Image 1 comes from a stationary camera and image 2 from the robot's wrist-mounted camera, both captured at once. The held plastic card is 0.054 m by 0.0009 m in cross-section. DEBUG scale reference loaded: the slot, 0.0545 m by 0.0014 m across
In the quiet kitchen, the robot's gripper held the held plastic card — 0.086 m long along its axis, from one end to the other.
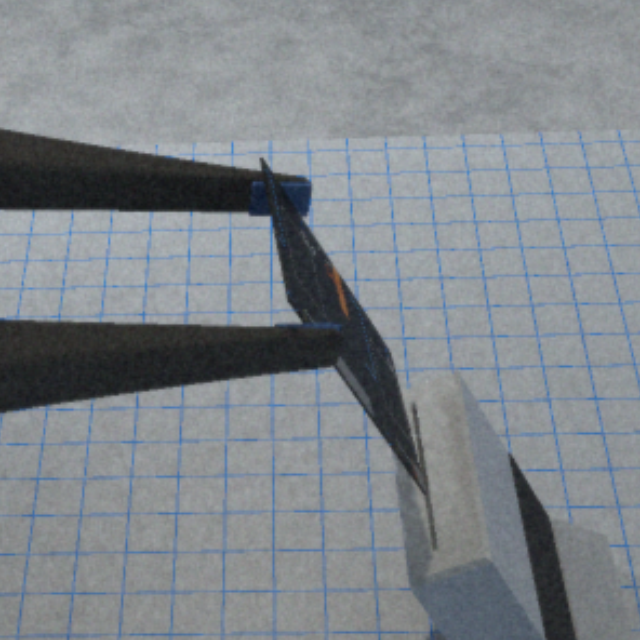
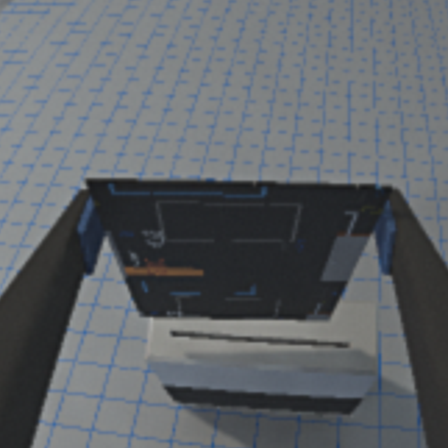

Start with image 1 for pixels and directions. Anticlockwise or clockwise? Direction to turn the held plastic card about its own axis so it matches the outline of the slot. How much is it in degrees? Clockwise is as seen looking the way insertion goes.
Clockwise, 4°

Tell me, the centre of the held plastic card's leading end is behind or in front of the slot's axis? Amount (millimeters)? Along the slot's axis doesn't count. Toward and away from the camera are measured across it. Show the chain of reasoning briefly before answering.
Image 1: tip at (406, 419), slot at (423, 472)
Image 2: tip at (234, 318), slot at (260, 339)
Let g be the gap along the axis, d the offset away from image 1's camera, and s the offset to the right in image 1
s ≈ 4.3 mm
In image 1 it looks 14.6 mm out along the axis: 0.69 g + 0.73 d = 14.6
In image 2 it looks -6.9 mm across the axis (right is positive): -0.98 d - 0.21 s = -6.9
Solving: g = 14.7 mm, d = 6.1 mm
Answer: Behind, 6.1 mm

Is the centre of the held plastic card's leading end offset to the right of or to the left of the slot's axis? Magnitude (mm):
Right, 4.3 mm

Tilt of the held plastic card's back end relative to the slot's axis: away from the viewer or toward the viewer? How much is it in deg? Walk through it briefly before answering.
Tip at (406, 419)
50 mm back along its center line: (333, 312)
If it were straight, that would be at (332, 305)
The difference has a component of 6.3 px toward the viewer
At about 2.47 px/mm, that's 6.3 / 2.47 = 2.6 mm
Its back end leans asin(2.6 / 50) = 3° that way, so its tip points away from the viewer
Answer: Toward, 3°
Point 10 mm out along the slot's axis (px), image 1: (409, 451)
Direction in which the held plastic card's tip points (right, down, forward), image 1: [0.47, 0.63, 0.62]
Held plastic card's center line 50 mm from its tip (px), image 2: (236, 256)
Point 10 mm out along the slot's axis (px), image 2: (259, 331)
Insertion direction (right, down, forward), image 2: [0.00, 0.39, 0.92]
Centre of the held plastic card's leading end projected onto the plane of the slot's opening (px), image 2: (236, 331)
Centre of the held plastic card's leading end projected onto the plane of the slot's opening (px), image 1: (426, 450)
